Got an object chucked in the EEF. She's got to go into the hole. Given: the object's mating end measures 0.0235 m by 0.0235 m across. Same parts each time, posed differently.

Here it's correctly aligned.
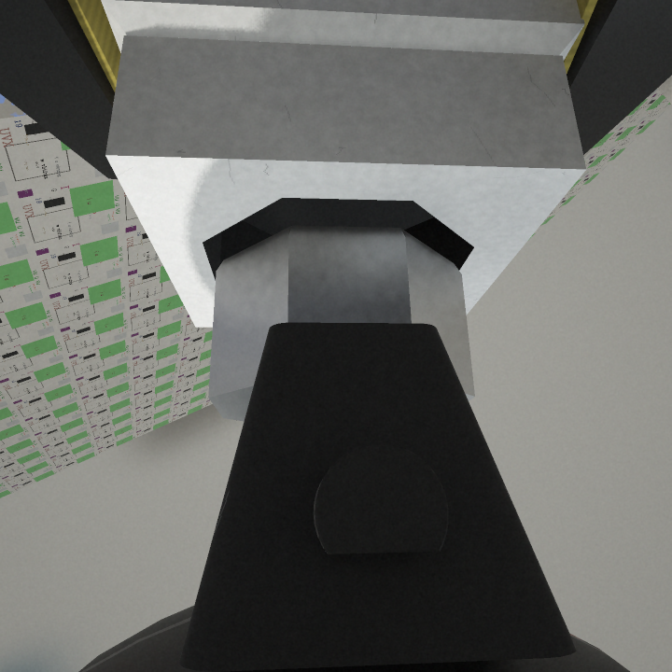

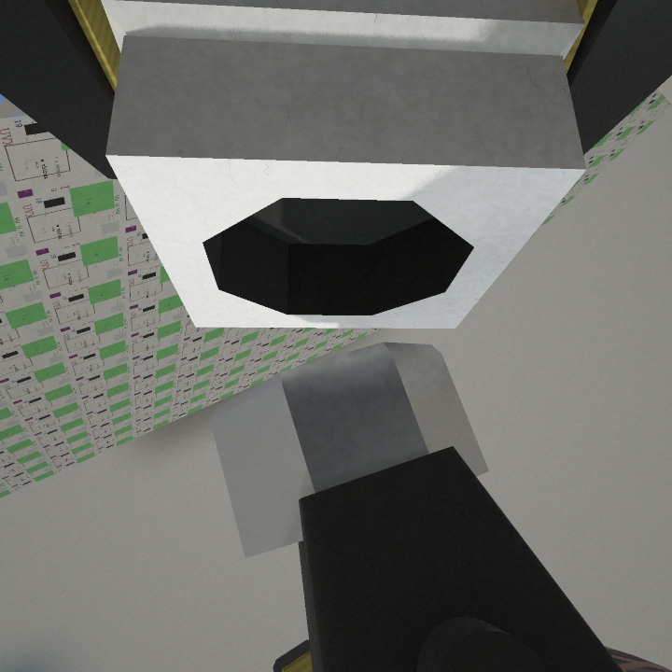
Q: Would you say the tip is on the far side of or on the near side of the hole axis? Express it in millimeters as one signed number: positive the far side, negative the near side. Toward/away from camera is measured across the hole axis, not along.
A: 4.2
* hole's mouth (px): (337, 270)
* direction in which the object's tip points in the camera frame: [-0.31, -0.90, 0.29]
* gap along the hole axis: 11.6 mm

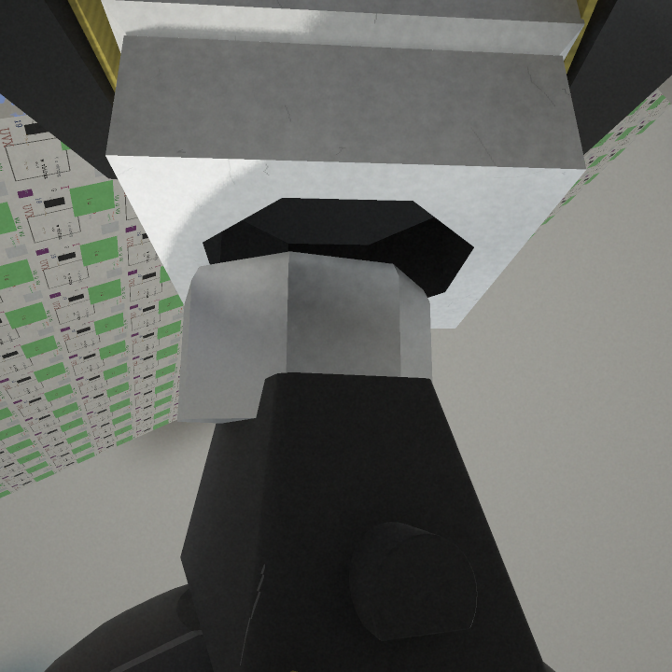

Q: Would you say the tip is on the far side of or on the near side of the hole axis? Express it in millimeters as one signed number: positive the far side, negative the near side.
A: -0.2
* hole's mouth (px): (337, 270)
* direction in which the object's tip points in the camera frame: [0.00, -0.98, 0.19]
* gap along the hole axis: 2.5 mm

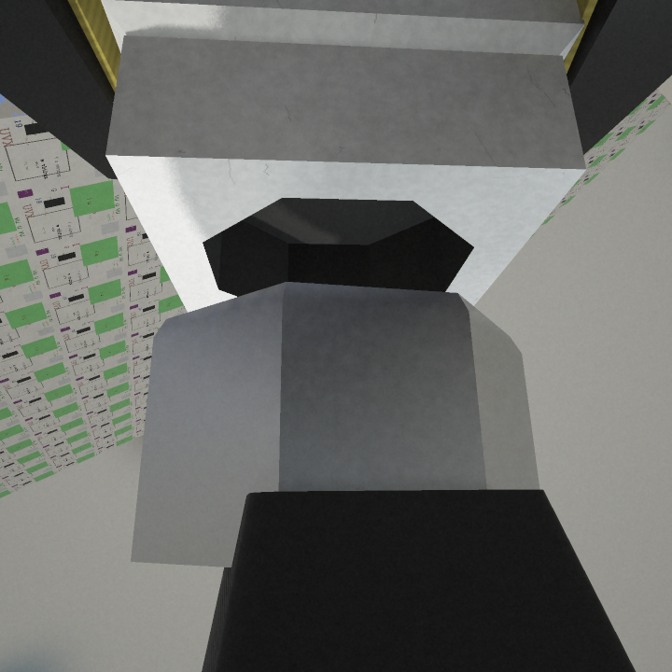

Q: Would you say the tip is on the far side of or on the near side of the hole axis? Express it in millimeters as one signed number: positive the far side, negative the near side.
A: -14.3
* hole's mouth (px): (337, 270)
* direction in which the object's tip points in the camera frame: [-0.01, -0.95, 0.32]
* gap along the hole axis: 13.3 mm

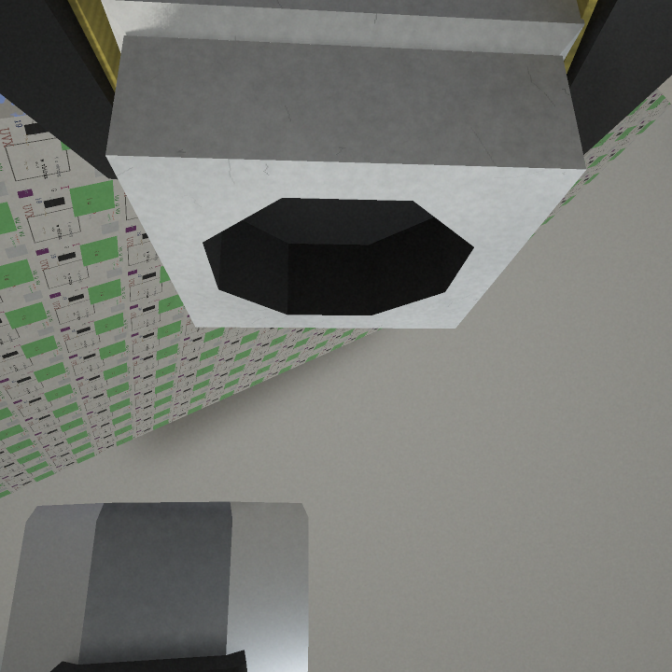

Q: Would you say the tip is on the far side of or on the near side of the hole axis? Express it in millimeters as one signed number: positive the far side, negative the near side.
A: 5.0
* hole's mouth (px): (337, 270)
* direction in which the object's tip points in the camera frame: [-0.01, -0.94, 0.33]
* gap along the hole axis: 23.3 mm
